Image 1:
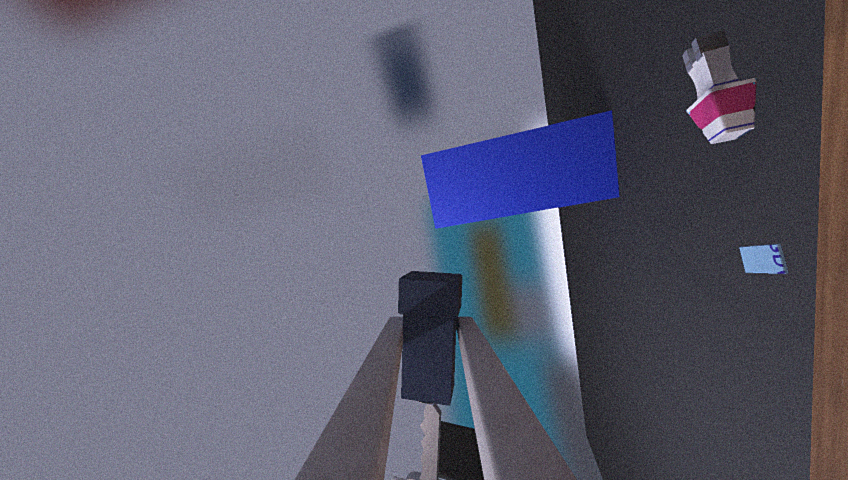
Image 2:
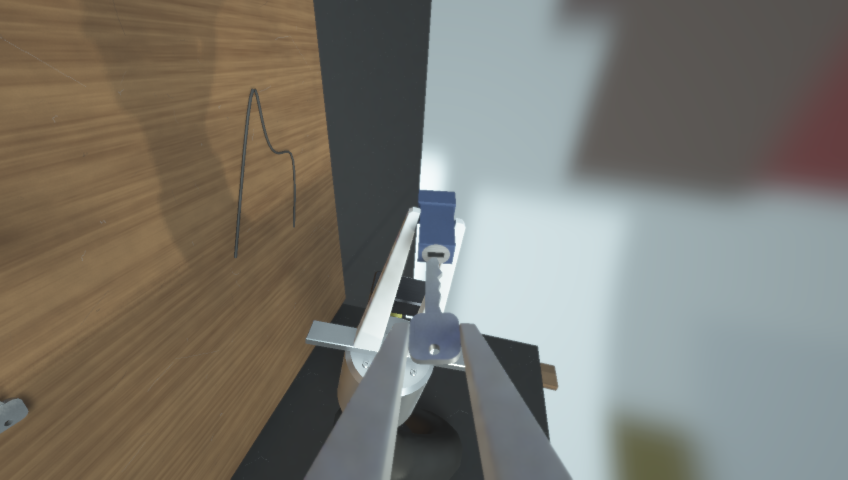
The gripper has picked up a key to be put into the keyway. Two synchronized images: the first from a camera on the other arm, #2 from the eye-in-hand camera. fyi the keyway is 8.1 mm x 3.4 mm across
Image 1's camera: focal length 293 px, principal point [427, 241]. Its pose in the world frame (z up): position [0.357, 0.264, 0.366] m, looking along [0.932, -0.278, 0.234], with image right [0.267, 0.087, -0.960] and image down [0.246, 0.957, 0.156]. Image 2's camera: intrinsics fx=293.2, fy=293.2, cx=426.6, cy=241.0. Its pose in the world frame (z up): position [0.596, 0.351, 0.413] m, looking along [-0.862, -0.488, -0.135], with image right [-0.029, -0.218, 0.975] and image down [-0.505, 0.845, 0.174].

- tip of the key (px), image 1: [431, 402]
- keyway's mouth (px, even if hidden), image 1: [428, 392]
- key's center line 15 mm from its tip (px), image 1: [429, 441]
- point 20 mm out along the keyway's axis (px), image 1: [427, 445]
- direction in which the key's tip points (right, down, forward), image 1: [0.04, -1.00, -0.04]
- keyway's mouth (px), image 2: [435, 254]
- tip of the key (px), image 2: [434, 259]
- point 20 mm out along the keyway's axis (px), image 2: [435, 288]
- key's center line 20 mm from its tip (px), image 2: [434, 295]
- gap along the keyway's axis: 4 mm
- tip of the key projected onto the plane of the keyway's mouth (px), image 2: [434, 253]
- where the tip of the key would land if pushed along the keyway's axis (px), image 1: [431, 391]
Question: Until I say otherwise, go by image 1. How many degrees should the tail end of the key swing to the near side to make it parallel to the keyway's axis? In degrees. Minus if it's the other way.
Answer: -1
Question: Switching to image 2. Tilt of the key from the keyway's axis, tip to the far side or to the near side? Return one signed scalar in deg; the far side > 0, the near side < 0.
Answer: -1
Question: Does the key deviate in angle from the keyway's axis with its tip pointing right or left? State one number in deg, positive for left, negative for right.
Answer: 0
